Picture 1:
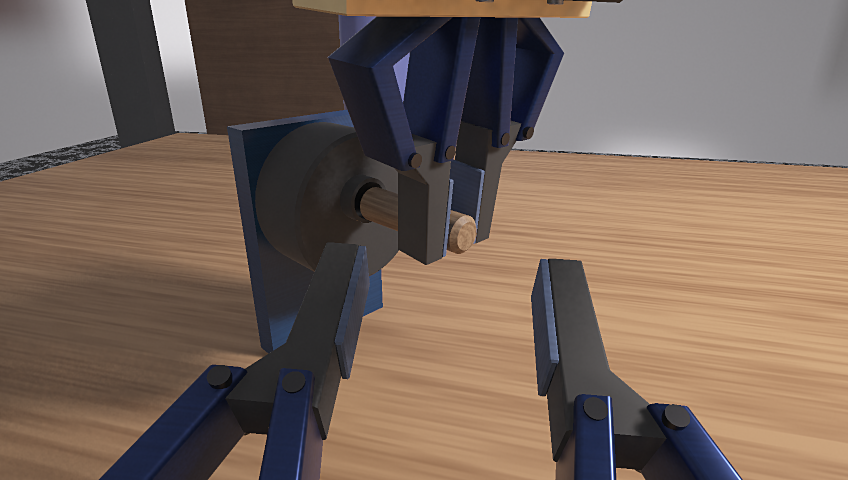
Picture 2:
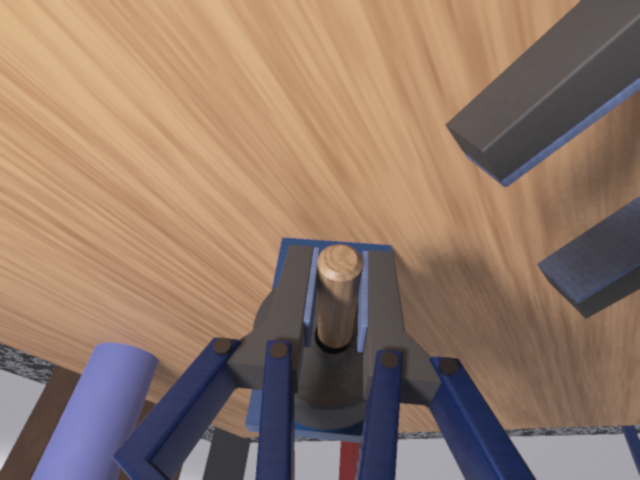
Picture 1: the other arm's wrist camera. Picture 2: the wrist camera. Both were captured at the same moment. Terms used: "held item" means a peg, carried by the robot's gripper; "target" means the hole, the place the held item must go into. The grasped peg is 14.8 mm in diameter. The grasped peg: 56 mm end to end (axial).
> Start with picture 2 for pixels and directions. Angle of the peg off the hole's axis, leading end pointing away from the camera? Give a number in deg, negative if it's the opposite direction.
0
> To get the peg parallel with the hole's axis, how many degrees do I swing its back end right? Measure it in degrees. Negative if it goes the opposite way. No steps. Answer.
0
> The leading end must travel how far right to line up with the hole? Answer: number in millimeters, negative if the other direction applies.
-1
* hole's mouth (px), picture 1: (369, 200)
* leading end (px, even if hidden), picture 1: (370, 202)
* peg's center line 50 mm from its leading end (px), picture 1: (455, 232)
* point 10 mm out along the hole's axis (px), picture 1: (384, 205)
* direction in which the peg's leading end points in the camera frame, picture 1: [-0.70, -0.27, 0.66]
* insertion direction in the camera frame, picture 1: [-0.70, -0.27, 0.66]
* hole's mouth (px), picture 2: (333, 335)
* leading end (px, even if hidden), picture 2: (334, 333)
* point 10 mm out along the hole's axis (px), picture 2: (334, 325)
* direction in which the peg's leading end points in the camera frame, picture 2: [0.00, 0.63, 0.78]
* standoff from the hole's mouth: 1 mm
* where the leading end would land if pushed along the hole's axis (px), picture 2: (334, 334)
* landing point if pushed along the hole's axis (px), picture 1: (368, 202)
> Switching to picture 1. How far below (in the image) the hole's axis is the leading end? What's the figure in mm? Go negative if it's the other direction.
+1
